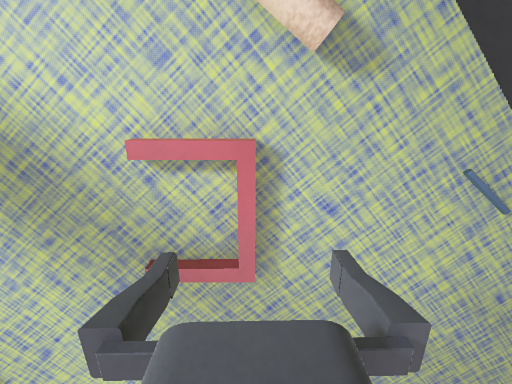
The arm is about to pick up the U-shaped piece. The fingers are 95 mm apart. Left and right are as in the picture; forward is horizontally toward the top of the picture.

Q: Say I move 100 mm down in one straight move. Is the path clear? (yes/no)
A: no

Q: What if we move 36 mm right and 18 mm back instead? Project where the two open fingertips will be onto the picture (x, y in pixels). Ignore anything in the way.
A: (237, 290) and (383, 288)

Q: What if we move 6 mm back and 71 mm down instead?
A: (200, 224) and (307, 223)

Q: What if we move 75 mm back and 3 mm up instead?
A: (187, 360) and (322, 357)

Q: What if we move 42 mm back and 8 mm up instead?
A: (181, 329) and (328, 327)

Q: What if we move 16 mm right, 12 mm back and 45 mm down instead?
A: (215, 246) and (333, 244)

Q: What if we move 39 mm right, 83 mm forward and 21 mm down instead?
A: (239, 127) and (397, 125)

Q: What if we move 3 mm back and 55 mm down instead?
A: (196, 230) and (311, 228)

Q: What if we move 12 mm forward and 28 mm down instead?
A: (187, 228) and (321, 226)
